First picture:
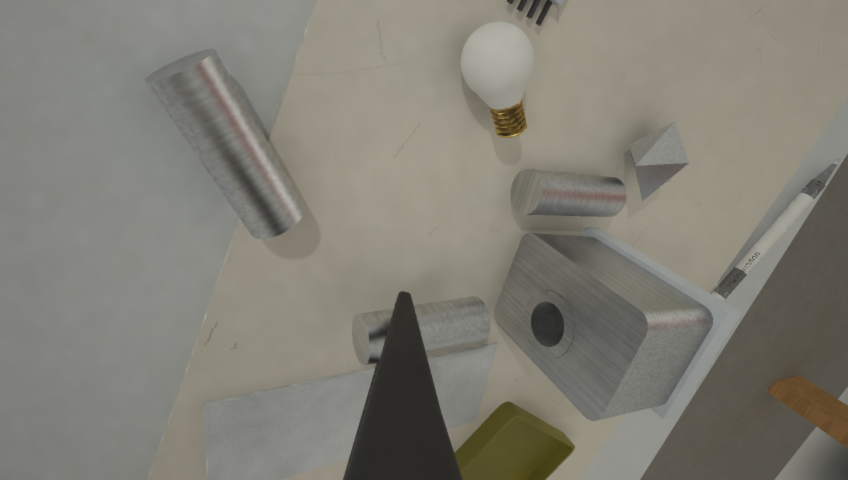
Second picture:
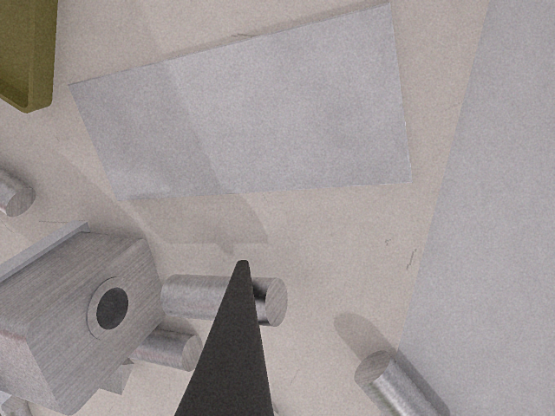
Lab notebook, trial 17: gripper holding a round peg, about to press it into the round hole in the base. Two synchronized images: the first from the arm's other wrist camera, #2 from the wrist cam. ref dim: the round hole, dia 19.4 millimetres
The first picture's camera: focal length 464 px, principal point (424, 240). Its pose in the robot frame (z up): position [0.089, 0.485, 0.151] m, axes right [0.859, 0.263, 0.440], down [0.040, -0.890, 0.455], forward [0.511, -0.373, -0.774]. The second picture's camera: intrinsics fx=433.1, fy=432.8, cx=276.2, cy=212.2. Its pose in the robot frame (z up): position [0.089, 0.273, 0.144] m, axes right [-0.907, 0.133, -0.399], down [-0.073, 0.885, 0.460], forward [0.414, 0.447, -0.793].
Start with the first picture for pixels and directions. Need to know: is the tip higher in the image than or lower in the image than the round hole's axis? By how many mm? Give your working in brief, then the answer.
Tip at (477, 318), round hole at (546, 324)
Gap along the axis ≈ 28.2 mm
Pushed straight in, it lands at (526, 315)
Its miss has a component of 9.6 px up in the image
Scale that way ≈ 2.3 px/mm
Offset = 9.6 / 2.3 = 4.2 mm
=> 4.2 mm higher
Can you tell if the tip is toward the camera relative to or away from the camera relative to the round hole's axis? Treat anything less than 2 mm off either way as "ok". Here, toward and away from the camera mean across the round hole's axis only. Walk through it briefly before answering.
The first picture: tip at (477, 318), round hole at (546, 324)
The second picture: tip at (175, 295), round hole at (113, 308)
Let g be the gap along the axis, d the offset away from the first picture's camera, and s the offset downward in the first picture
s ≈ -4.2 mm
In the first picture it looks 28.2 mm out along the axis: 0.7 g + 0.71 d + 0.01 s = 28.2
In the second picture it looks -11.5 mm across the axis (down is positive): -1.0 d - 0.07 s = -11.5
Solving: g = 28.4 mm, d = 11.8 mm
=> away
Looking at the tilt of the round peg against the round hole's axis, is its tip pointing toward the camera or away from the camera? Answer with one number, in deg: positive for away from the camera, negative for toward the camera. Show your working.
If it were straight, the round peg would be seen about 53° from end-on
It's seen about 57° from end-on
Its back end leans 57 - 53 = 4° away from the camera, so its tip points toward the camera
=> -4
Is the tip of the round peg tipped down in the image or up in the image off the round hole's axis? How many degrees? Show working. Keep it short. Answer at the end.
Tip at (477, 318)
50 mm back along its center line: (366, 338)
If it were straight, that would be at (368, 325)
The difference has a component of 13.3 px down in the image
At about 2.74 px/mm, that's 13.3 / 2.74 = 4.9 mm
Its back end leans asin(4.9 / 50) = 6° that way, so its tip points up in the image
=> 6 degrees up
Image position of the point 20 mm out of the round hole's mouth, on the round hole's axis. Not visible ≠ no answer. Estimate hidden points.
(511, 326)
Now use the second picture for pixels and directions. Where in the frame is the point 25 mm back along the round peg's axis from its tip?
(220, 298)
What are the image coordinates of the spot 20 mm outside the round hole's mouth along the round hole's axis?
(146, 315)
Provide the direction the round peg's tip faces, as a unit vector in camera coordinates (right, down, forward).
[-0.88, 0.04, 0.47]
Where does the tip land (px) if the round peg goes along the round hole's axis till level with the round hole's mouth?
(127, 286)
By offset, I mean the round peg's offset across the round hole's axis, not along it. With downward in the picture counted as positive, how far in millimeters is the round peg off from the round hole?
-11.3 mm
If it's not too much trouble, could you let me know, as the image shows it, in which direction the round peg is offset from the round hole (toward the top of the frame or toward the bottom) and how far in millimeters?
Toward the top of the frame, 11.3 mm
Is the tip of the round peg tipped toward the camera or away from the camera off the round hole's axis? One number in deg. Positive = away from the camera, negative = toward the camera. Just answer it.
5
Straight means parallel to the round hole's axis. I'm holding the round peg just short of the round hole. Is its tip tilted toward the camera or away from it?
Away from the camera.
